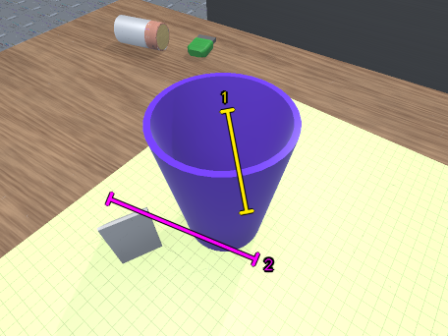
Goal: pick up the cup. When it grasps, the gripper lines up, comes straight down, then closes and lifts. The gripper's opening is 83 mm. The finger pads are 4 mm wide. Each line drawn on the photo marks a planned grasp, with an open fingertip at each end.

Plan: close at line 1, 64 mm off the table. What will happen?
A finger hits the cup on the way in.
